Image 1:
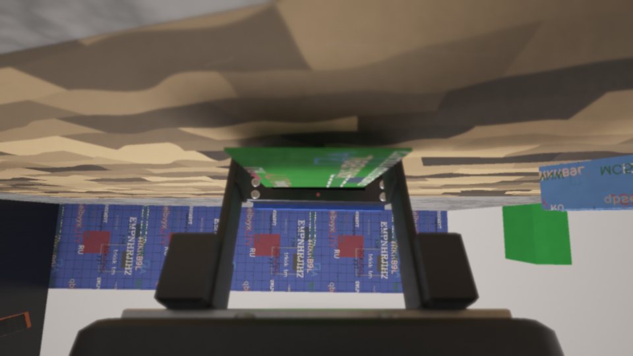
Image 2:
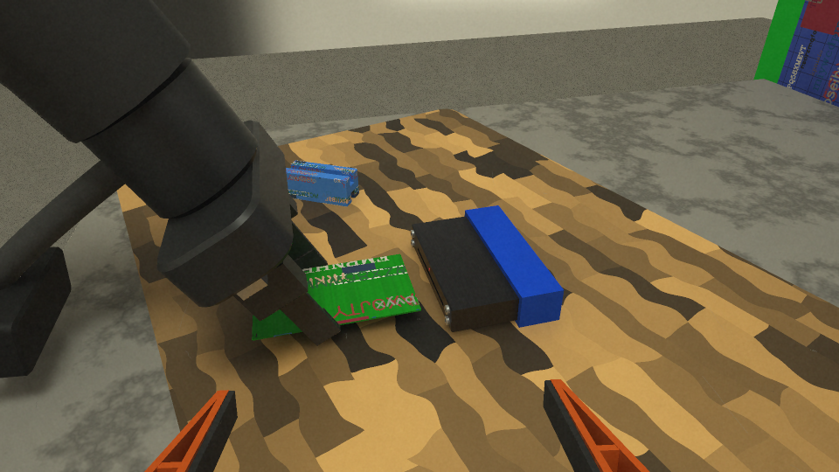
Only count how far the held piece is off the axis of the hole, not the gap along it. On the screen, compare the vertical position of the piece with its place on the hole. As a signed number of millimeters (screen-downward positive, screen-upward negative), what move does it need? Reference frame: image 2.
-1.0 mm
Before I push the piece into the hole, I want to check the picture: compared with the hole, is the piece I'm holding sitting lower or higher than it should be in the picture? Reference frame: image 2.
lower
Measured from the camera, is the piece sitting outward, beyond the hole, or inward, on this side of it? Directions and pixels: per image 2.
Inward
